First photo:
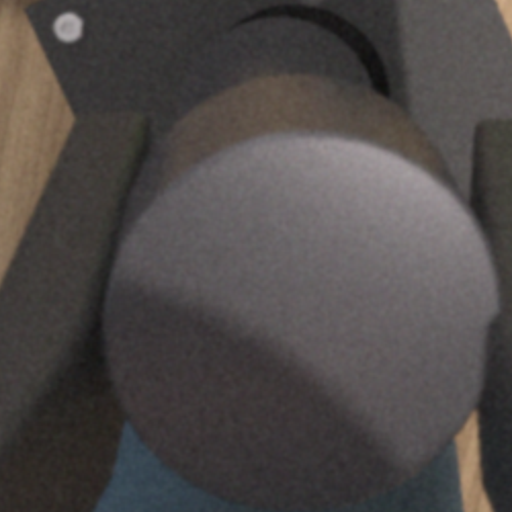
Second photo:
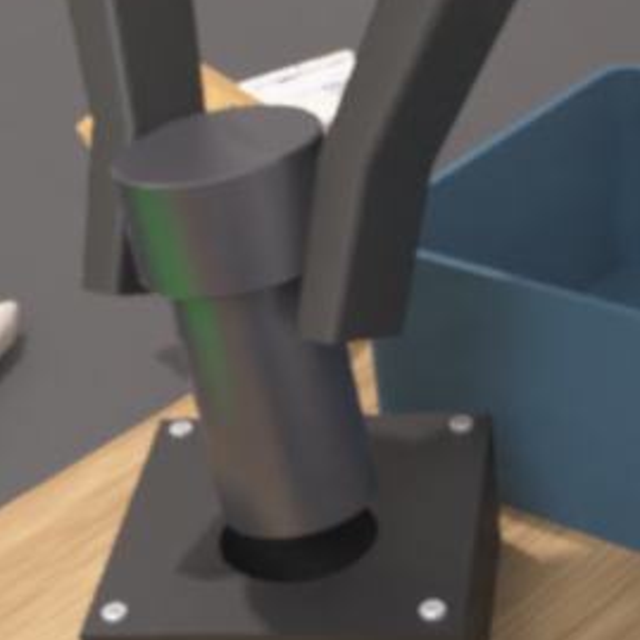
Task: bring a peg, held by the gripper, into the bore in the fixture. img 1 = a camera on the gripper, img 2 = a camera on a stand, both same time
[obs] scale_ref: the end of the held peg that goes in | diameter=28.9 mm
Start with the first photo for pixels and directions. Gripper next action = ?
Swing the peg's tail end 7.2 degrees left, pivoting on its leading end. Shift the peg 1.8 mm right. Then guide it straight in.

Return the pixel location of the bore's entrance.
(294, 98)

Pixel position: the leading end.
(277, 113)

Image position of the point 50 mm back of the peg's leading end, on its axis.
(295, 244)

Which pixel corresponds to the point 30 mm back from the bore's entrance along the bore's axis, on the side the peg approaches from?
(277, 156)

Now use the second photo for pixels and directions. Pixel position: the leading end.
(300, 495)

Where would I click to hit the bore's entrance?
(298, 535)

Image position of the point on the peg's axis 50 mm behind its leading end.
(240, 246)

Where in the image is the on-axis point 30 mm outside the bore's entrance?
(279, 395)

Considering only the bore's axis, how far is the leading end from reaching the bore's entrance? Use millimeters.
9.2 mm

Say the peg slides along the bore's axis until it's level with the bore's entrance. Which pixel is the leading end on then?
(306, 537)

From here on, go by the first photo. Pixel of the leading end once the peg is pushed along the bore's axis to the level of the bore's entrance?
(282, 97)

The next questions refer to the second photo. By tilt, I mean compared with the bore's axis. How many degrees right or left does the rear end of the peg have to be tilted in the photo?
5.2° right.

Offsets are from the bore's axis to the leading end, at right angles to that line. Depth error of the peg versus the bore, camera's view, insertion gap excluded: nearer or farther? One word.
nearer
